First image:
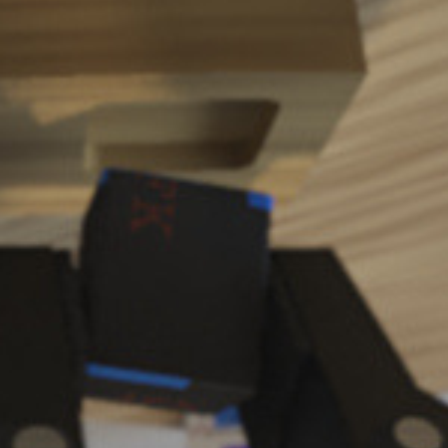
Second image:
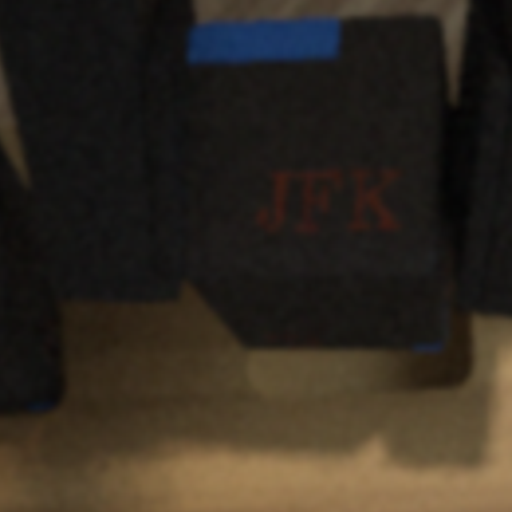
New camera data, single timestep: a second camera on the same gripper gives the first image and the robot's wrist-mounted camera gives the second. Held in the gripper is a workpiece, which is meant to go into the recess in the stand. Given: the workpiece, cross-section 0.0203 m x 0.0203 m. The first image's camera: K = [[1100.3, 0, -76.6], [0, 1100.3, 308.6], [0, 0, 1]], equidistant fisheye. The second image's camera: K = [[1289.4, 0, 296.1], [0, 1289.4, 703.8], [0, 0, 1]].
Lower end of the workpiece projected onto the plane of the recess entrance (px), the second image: x=343, y=275
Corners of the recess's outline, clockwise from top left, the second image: x=238, y=175, x=463, y=161, x=476, y=387, x=252, y=401
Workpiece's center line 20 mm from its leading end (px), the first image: x=156, y=367
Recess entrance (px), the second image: x=357, y=281
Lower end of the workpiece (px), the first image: x=172, y=206
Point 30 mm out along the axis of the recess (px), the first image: x=194, y=374
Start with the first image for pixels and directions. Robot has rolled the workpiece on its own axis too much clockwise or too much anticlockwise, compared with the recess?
clockwise
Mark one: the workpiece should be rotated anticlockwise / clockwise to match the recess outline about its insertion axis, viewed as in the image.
anticlockwise
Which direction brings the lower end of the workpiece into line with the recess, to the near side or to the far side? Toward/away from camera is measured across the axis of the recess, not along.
Far side
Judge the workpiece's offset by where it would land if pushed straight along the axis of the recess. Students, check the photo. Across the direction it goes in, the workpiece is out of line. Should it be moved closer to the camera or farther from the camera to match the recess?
Farther
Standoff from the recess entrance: 9.4 mm
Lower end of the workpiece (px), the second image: x=346, y=244
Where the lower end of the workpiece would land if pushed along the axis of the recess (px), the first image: x=167, y=136
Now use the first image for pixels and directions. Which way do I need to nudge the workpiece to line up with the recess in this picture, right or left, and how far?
Right, 1.3 mm
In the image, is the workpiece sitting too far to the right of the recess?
No
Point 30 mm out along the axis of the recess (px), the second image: x=373, y=166
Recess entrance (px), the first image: x=178, y=138
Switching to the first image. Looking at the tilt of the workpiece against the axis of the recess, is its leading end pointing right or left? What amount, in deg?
Right, 9.1°
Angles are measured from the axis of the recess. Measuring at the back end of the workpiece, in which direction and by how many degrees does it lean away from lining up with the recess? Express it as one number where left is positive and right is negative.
+9.1°
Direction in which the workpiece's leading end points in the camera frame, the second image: [0.16, -0.03, 0.99]
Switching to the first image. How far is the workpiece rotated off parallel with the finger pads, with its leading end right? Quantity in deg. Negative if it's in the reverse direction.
9.1
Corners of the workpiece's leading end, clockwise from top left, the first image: x=103, y=164, x=276, y=193, x=231, y=243, x=80, y=219
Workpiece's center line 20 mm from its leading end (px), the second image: x=314, y=164
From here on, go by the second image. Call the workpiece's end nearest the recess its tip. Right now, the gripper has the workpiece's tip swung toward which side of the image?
Right
